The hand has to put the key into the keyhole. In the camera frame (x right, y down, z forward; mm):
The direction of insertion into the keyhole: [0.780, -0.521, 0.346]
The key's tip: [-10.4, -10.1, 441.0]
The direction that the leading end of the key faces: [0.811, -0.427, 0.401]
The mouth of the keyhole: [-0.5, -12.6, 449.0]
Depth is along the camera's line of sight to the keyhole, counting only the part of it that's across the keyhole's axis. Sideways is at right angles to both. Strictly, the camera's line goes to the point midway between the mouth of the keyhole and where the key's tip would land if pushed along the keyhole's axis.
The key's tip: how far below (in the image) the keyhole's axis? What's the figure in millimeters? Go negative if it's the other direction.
-3.5
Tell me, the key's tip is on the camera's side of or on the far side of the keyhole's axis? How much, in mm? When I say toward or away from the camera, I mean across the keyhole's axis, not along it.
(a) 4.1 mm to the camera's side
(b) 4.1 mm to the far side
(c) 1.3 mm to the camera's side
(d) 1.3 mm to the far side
a
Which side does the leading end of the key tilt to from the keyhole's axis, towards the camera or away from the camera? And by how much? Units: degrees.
Away, 3°
